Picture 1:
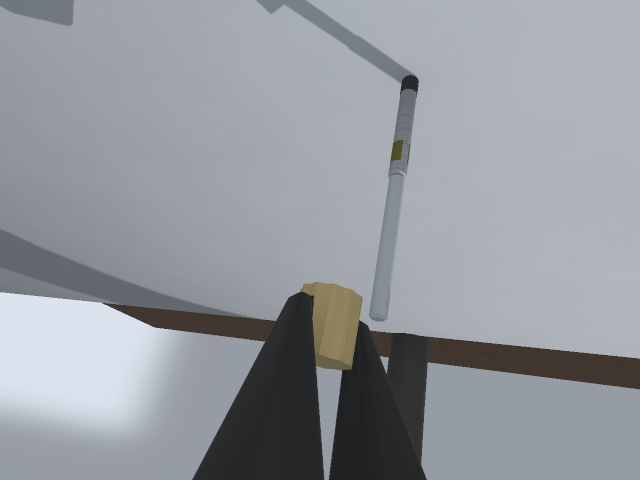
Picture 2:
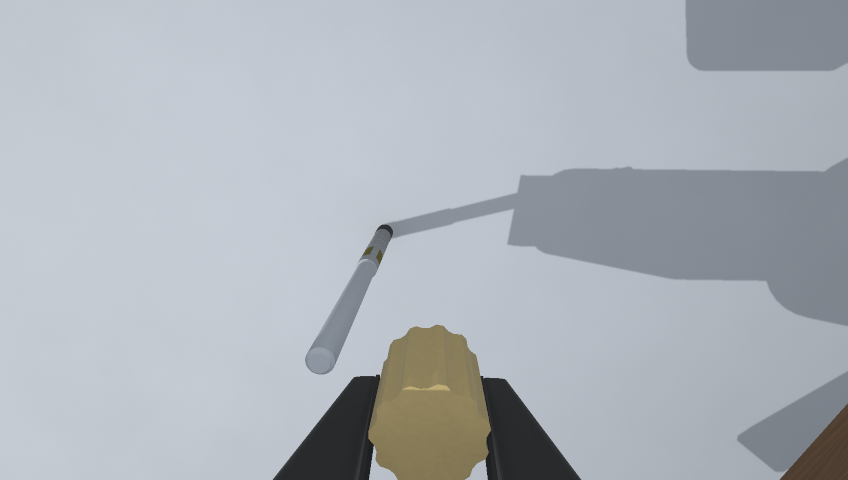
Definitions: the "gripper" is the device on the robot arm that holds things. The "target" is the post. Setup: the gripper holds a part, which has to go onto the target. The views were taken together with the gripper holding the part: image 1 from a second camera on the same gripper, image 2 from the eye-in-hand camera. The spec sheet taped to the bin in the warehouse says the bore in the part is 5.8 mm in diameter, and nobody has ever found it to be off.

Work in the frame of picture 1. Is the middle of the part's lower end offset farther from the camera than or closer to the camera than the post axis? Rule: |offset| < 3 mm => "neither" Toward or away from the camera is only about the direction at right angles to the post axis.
closer

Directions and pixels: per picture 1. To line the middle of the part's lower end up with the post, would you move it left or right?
right

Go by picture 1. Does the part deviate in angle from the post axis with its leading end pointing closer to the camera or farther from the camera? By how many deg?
0.0°
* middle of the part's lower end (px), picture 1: [331, 294]
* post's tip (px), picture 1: [377, 319]
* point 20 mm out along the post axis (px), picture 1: [368, 390]
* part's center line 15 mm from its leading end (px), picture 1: [320, 351]
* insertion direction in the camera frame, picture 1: [0.19, -0.87, 0.45]
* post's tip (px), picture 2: [319, 363]
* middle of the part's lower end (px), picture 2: [430, 367]
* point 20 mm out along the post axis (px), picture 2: [277, 445]
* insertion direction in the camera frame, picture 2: [0.01, -0.24, 0.97]
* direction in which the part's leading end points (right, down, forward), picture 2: [0.01, -0.24, 0.97]
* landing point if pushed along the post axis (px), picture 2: [430, 367]
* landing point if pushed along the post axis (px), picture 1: [331, 294]
